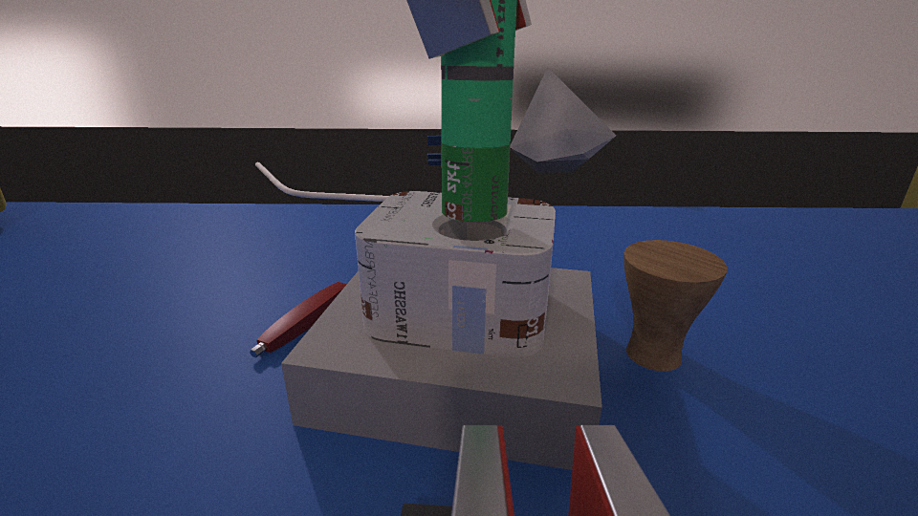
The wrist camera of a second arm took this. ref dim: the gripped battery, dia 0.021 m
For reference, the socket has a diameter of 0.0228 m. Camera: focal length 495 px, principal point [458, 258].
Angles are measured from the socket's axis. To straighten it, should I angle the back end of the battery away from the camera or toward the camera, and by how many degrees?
Toward the camera, 4 degrees

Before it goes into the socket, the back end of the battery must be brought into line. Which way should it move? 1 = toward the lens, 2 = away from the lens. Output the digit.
1

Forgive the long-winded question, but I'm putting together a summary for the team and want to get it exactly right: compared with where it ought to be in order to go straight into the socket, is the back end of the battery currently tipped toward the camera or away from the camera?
Away

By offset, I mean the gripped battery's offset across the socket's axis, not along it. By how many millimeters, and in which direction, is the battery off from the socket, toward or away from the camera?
2 mm toward the camera

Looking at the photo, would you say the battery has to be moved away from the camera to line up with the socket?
Yes

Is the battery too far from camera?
No
